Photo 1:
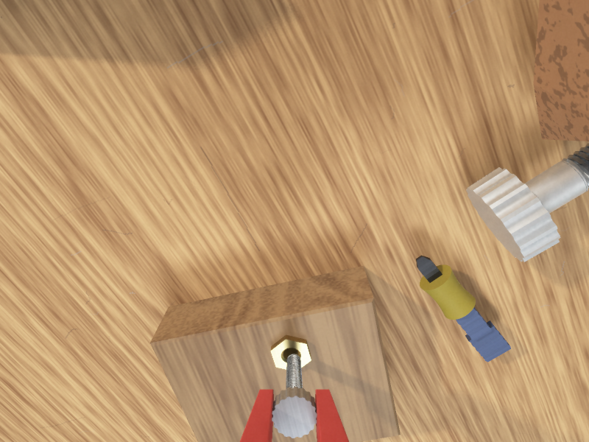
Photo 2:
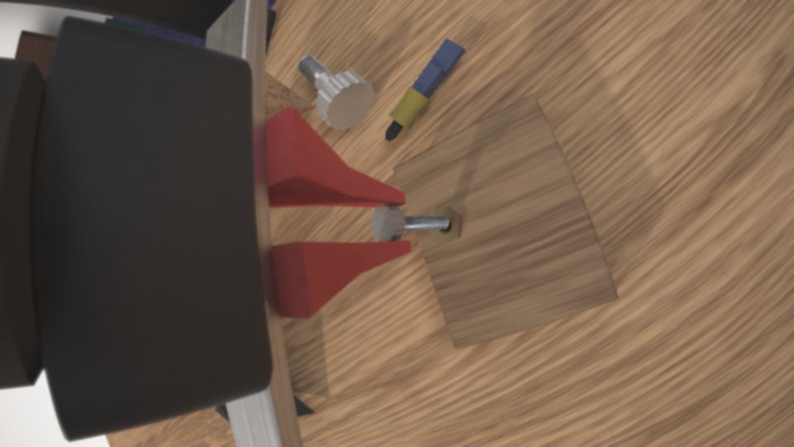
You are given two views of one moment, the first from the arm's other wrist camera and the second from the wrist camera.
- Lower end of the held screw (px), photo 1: [293, 360]
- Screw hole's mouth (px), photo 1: [291, 355]
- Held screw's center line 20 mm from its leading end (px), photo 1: [294, 394]
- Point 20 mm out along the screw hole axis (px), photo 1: [290, 403]
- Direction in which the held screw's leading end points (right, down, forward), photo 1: [-0.01, -0.13, 0.99]
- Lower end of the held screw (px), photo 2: [444, 222]
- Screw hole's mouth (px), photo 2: [444, 225]
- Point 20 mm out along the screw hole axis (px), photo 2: [419, 224]
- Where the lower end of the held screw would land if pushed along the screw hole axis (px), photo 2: [445, 222]
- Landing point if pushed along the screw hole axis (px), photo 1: [293, 357]

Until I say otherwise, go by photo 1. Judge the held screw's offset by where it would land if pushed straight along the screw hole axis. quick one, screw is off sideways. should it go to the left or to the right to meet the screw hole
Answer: to the left

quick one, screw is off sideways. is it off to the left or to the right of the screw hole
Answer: to the right

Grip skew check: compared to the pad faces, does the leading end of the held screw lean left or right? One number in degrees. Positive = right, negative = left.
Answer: 0

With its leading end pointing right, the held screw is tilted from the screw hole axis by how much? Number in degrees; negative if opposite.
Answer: 0

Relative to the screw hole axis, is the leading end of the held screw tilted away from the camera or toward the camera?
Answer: Away

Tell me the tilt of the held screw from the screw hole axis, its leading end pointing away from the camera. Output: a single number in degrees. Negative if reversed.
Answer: 15

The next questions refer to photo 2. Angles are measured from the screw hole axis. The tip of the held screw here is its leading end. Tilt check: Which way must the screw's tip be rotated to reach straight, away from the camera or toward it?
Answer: The tip must be rotated 15° away from the camera.

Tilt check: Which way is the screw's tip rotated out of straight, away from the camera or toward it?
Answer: The tip is rotated 15° toward the camera.

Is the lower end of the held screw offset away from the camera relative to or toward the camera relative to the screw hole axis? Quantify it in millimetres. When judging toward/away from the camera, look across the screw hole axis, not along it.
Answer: Toward, 0.6 mm
